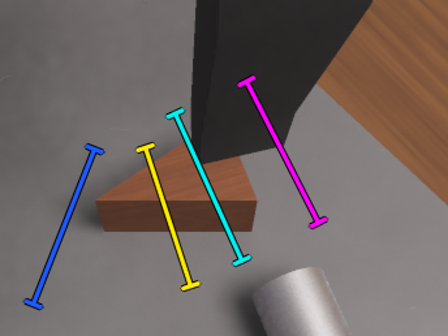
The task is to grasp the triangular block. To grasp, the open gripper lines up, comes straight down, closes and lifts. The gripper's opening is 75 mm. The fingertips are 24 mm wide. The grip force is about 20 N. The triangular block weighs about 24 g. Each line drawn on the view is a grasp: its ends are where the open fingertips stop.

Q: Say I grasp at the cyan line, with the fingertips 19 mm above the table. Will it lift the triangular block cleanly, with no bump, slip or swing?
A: Yes.
